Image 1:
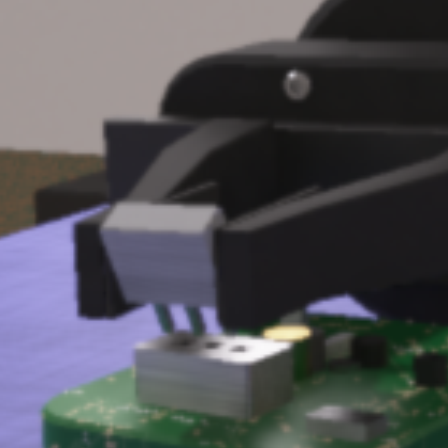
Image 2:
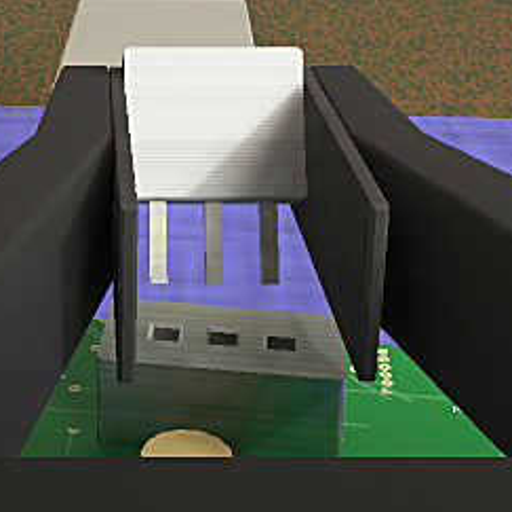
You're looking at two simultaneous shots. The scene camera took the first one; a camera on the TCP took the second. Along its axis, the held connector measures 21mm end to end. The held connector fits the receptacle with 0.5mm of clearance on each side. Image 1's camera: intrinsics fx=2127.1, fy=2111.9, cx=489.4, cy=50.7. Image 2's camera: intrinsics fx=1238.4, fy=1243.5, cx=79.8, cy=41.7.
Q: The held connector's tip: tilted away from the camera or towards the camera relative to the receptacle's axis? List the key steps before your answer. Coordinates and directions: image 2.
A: If it were straight, the held connector would be seen about 63° from end-on
It's seen about 90° from end-on
Its tail end leans 90 - 63 = 27° away from the camera, so its tip points towards the camera
=> towards

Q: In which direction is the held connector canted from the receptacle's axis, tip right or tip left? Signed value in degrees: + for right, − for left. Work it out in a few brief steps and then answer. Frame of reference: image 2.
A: Tip at (214, 284)
20 mm back along its center line: (209, 65)
If it were straight, that would be at (221, 73)
The difference has a component of 12.5 px left
At about 11.18 px/mm, that's 12.5 / 11.18 = 1.1 mm
Its tail end leans asin(1.1 / 20) = 3° that way, so its tip points right
=> 3

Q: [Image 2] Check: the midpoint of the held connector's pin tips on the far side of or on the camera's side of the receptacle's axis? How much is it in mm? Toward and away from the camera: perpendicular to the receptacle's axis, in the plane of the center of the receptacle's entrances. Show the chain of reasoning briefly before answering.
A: Image 2: tip at (214, 284), receptacle at (222, 336)
Image 1: tip at (200, 332), receptacle at (212, 345)
Let g be the gap along the axis, d the offset away from image 2's camera, and s the offset to the right in image 2
s ≈ -1.0 mm
In image 2 it looks 4.6 mm out along the axis: 0.87 g + 0.5 d = 4.6
In image 1 it looks 2.0 mm out along the axis: 0.97 g - 0.2 d + 0.15 s = 2.0
Solving: g = 3.0 mm, d = 3.9 mm
=> 3.9 mm to the far side

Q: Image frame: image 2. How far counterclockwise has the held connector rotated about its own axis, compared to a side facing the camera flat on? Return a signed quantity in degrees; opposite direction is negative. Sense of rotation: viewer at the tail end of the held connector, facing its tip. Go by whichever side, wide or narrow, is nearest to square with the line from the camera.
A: 6

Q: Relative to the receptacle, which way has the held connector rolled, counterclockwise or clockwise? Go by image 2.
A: counterclockwise

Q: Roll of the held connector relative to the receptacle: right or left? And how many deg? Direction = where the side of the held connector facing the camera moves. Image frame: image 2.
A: 9° right
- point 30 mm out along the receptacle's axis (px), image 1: (202, 142)
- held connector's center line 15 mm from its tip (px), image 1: (171, 251)
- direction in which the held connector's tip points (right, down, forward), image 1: [0.20, 0.82, 0.53]
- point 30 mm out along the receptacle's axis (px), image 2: (235, 7)
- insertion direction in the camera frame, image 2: [0.00, 0.96, 0.29]
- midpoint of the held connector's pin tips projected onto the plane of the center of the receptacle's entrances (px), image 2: (213, 313)
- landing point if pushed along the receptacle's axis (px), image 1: (201, 352)
